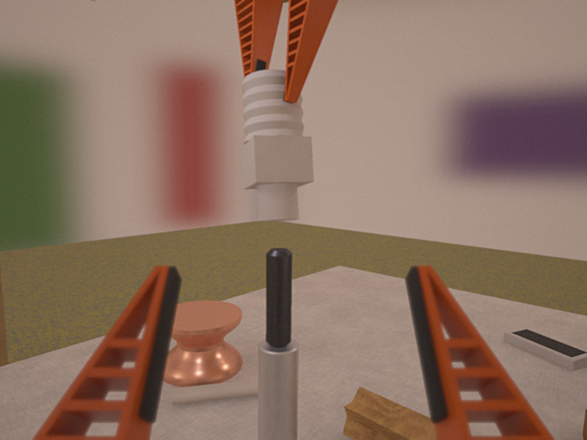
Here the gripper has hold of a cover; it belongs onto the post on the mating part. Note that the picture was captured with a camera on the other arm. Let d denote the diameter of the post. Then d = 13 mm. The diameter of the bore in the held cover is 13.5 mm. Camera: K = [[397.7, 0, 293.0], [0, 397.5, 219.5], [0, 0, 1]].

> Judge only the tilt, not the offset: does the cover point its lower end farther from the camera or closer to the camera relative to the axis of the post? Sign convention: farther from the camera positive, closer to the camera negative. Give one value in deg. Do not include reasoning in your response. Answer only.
-9

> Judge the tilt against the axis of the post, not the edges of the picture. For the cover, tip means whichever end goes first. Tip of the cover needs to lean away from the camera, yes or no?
Yes

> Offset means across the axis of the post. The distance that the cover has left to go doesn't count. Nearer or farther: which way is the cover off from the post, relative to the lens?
Farther

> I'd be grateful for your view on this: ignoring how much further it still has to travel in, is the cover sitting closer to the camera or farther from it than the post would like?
farther

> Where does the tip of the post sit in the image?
(279, 249)

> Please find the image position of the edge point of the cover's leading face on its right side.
(298, 219)

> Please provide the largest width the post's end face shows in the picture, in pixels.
18 px

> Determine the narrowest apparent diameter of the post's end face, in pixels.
4 px

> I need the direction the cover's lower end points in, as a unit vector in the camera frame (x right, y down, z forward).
[0.05, 1.00, -0.02]

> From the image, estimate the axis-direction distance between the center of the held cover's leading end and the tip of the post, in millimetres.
10.3 mm

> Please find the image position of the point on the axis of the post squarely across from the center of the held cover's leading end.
(279, 228)

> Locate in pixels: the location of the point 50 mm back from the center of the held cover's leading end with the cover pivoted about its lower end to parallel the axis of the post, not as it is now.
(279, 130)

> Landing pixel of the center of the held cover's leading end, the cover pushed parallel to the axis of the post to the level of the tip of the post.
(278, 238)
